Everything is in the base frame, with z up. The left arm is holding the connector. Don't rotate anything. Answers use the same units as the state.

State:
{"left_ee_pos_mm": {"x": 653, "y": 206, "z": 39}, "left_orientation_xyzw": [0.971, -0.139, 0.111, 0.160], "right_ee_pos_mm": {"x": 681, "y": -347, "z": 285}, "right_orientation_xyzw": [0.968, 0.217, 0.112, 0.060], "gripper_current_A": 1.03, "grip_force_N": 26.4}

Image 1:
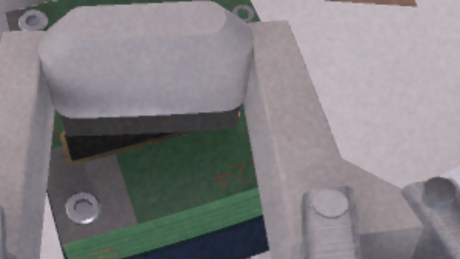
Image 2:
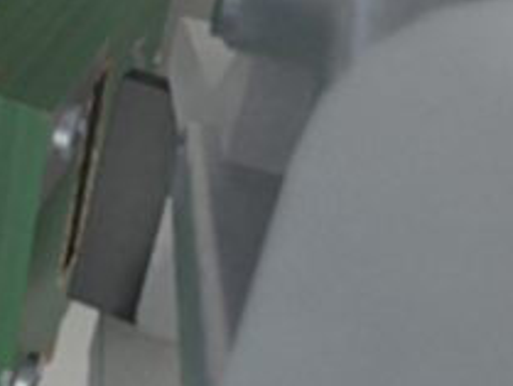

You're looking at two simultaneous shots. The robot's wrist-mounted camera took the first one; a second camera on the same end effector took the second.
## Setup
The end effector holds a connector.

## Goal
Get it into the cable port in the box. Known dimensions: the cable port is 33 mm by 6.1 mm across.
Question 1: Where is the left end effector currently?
{"x": 653, "y": 206, "z": 39}
